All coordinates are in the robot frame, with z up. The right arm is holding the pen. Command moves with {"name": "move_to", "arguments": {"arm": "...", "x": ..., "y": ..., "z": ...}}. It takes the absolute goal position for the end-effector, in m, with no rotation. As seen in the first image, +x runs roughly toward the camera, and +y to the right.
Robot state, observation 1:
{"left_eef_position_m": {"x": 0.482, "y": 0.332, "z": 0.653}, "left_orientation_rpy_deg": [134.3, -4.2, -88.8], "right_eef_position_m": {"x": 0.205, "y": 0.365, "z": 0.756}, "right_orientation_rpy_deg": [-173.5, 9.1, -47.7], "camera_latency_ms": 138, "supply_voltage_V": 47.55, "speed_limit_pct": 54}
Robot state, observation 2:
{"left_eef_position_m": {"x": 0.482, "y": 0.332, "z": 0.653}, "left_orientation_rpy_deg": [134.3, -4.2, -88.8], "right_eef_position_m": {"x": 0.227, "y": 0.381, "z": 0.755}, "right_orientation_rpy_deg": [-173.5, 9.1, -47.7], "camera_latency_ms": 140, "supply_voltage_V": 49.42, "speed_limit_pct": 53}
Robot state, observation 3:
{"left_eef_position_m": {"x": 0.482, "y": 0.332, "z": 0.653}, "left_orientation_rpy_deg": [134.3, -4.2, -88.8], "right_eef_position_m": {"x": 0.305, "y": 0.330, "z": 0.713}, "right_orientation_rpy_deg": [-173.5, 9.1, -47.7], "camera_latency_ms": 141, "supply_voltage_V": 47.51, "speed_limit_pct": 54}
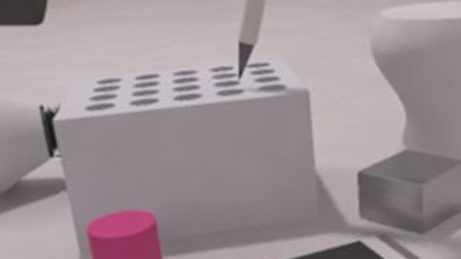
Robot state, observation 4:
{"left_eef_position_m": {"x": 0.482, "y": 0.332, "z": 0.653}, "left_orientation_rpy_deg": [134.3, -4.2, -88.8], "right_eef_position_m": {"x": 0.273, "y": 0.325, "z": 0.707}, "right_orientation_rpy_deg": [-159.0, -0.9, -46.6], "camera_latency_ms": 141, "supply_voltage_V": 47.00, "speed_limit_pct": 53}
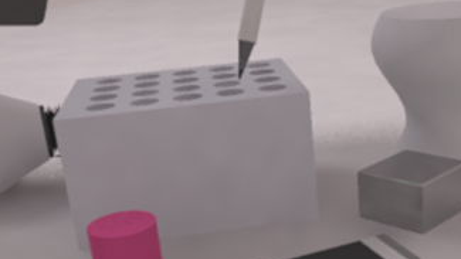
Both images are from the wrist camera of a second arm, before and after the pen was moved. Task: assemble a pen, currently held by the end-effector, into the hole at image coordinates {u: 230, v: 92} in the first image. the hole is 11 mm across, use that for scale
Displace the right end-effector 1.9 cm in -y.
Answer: {"name": "move_to", "arguments": {"arm": "right", "x": 0.273, "y": 0.306, "z": 0.707}}
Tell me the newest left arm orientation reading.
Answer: [134.3, -4.2, -88.8]
